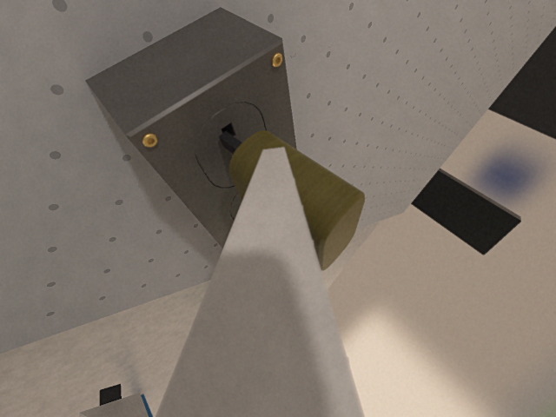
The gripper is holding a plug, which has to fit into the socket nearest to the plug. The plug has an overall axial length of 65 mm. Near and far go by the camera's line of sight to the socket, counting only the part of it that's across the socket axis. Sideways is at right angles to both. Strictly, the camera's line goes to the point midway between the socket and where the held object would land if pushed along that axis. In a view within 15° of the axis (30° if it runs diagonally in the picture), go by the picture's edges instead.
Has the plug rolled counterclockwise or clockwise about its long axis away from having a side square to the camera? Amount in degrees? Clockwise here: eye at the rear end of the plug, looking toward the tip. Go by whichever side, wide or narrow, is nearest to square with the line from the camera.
Clockwise, 21°
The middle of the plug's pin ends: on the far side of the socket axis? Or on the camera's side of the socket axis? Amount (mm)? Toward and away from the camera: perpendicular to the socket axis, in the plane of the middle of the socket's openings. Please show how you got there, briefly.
Tip at (230, 154), socket at (236, 149)
Gap along the axis ≈ 0.9 mm
Pushed straight in, it lands at (229, 153)
Its miss has a component of 1.9 px towards the camera
Scale that way ≈ 1.49 px/mm
Offset = 1.9 / 1.49 = 1.3 mm
Answer: Camera's side, 1.3 mm
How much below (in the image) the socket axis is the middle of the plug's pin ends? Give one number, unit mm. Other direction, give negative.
3.5
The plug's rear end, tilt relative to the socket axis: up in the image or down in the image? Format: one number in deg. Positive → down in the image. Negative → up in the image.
-6
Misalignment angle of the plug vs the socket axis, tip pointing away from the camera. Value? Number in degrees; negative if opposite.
-4
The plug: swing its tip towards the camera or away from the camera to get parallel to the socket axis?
Away
